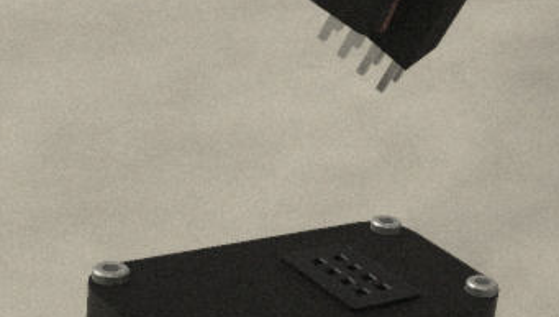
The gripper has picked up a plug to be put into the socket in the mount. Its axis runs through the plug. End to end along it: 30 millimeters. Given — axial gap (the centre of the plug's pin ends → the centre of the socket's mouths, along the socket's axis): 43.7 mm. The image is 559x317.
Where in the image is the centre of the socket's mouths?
(349, 273)
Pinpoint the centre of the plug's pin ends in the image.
(358, 58)
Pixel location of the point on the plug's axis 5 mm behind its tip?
(368, 42)
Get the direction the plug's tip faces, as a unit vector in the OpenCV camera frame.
[-0.51, 0.58, 0.64]
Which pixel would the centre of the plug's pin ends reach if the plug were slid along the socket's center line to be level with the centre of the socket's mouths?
(335, 258)
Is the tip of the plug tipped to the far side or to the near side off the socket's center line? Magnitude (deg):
far side, 27 degrees
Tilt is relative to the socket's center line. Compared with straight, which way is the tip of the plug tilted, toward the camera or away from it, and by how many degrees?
Away from the camera, 27°
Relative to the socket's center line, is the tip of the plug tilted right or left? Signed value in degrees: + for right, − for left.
-17
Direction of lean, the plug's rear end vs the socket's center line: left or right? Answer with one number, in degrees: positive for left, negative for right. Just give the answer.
-17
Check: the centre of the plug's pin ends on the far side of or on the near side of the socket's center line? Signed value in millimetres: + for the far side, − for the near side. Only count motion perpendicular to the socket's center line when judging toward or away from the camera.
7.0
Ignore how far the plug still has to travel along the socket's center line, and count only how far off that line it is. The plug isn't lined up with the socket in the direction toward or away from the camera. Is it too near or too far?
Too far
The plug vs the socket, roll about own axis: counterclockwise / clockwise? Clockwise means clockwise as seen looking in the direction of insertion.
counterclockwise
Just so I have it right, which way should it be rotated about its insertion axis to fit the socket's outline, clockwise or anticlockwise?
Clockwise
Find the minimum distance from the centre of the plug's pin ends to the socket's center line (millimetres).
7.8 mm
